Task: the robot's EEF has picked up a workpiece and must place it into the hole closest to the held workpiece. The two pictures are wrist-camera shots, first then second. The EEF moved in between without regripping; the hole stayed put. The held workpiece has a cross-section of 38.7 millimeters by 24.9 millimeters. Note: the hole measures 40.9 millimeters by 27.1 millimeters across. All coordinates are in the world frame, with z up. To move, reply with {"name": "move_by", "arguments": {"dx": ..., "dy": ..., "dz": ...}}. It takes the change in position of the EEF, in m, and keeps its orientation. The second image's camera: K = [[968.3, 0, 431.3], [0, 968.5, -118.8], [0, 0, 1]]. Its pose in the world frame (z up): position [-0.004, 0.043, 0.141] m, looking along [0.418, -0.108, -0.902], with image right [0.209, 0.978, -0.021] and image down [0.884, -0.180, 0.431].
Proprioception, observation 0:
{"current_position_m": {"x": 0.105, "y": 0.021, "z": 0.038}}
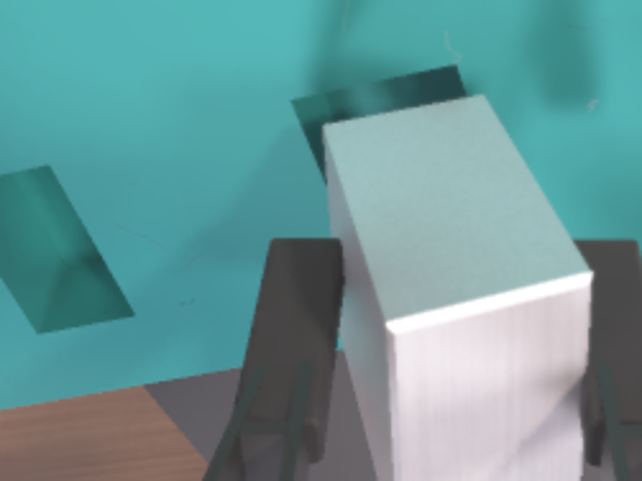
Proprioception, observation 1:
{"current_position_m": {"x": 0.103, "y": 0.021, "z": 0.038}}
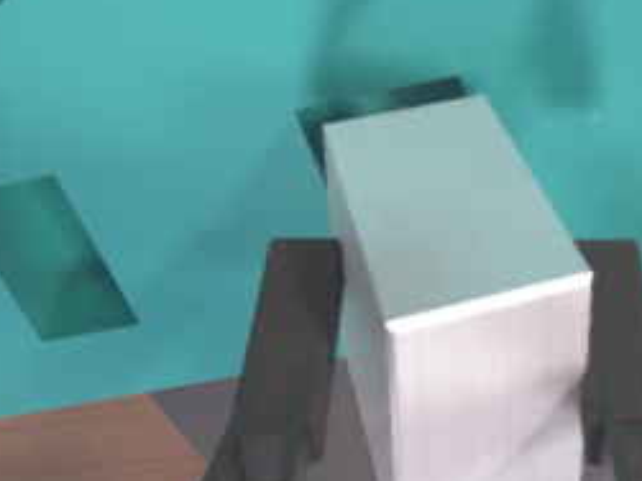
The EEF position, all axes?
{"x": 0.103, "y": 0.021, "z": 0.038}

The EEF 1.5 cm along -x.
{"name": "move_by", "arguments": {"dx": -0.015, "dy": 0.000, "dz": 0.000}}

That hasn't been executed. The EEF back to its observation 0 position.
{"name": "move_by", "arguments": {"dx": 0.002, "dy": 0.000, "dz": 0.000}}
